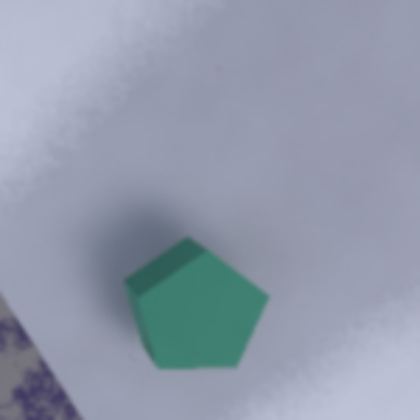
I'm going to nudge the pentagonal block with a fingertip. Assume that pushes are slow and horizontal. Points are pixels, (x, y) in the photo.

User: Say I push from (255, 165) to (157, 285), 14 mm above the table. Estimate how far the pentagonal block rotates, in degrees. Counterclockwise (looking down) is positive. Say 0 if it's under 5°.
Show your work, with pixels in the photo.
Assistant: In the photo, it goes mostly down.
The center of mass is at (191, 307). Projected to the push's height, it's at (194, 310).
The push's line passes left of the center of mass.
Pushing down, left of the center of mass, turns it counterclockwise.
Answer: 36
